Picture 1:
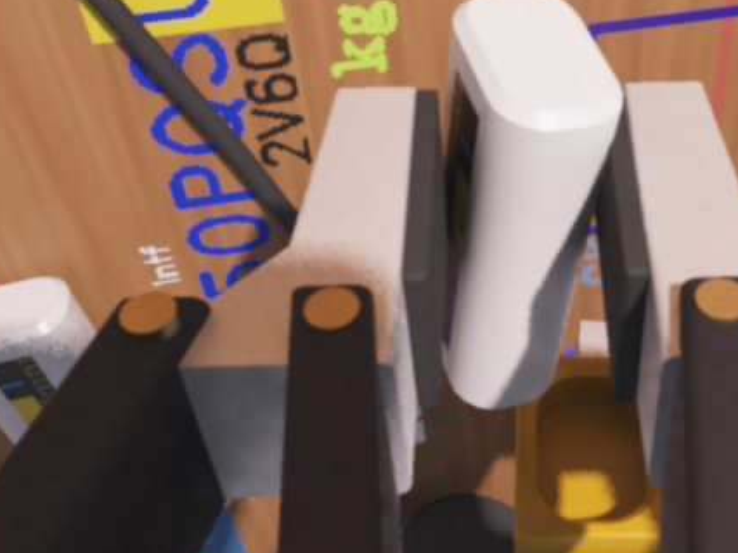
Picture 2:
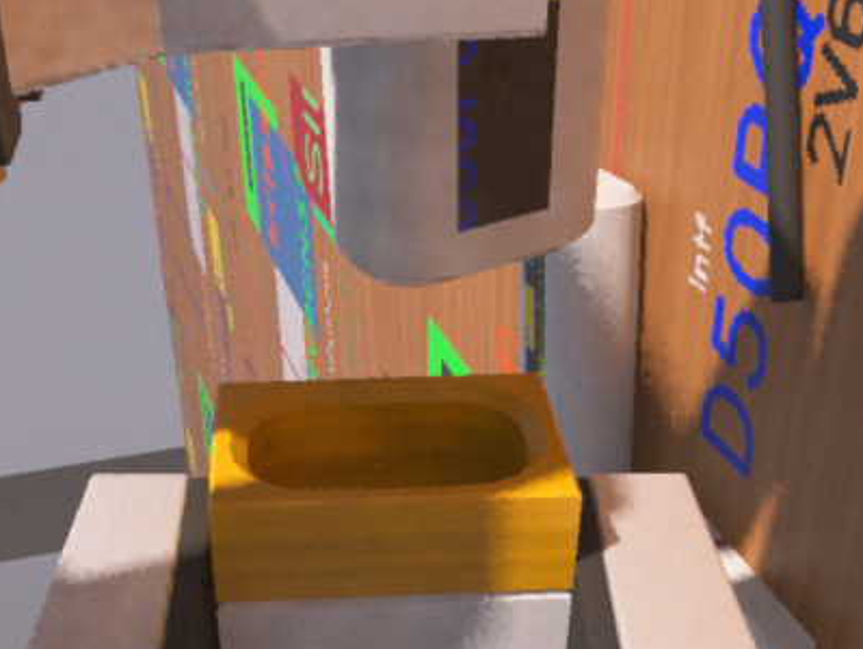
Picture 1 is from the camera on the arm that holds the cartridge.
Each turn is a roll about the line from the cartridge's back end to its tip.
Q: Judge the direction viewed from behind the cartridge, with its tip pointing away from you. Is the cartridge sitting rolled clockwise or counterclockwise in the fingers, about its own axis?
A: Counterclockwise
